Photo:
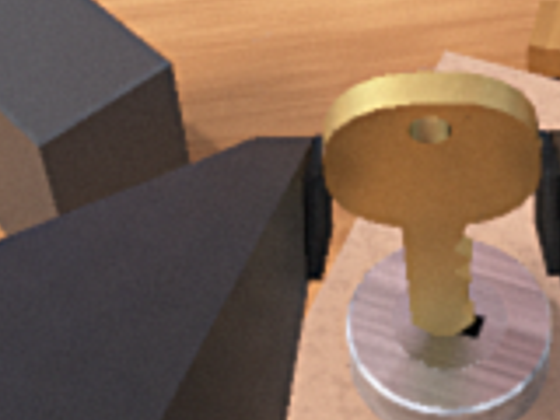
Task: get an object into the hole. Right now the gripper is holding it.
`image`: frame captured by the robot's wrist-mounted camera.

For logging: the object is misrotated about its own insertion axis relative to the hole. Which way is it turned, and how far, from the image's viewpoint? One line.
counterclockwise 22 degrees
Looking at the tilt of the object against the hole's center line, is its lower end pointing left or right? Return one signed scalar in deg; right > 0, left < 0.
+2
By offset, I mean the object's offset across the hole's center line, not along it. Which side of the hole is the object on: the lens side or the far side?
the lens side
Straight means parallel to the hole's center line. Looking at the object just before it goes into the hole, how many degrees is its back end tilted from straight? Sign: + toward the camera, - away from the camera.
+6°
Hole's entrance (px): [449, 318]
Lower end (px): [444, 325]
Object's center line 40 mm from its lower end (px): [429, 111]
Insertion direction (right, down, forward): [-0.01, 0.77, 0.64]
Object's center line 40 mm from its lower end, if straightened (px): [447, 75]
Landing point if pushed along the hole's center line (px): [444, 327]
